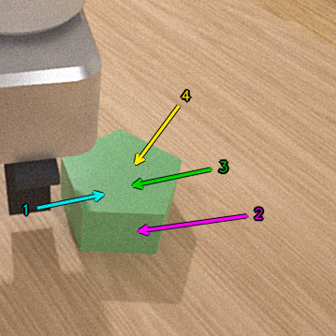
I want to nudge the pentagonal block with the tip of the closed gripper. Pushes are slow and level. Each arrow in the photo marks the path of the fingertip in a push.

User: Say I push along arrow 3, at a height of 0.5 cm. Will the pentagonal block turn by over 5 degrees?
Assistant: Yes
